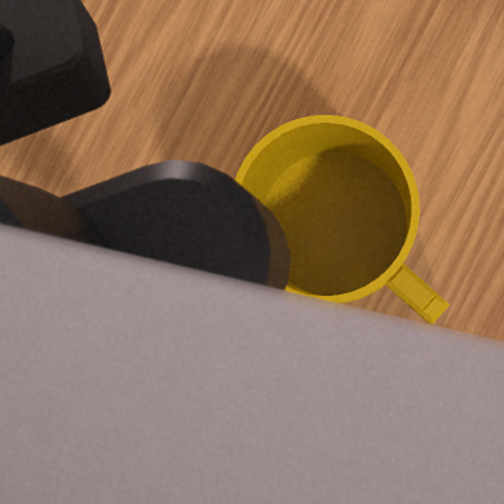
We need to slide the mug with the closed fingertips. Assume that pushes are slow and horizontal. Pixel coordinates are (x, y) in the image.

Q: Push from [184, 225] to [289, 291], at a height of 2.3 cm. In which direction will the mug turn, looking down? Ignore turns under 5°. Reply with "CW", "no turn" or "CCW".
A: CCW
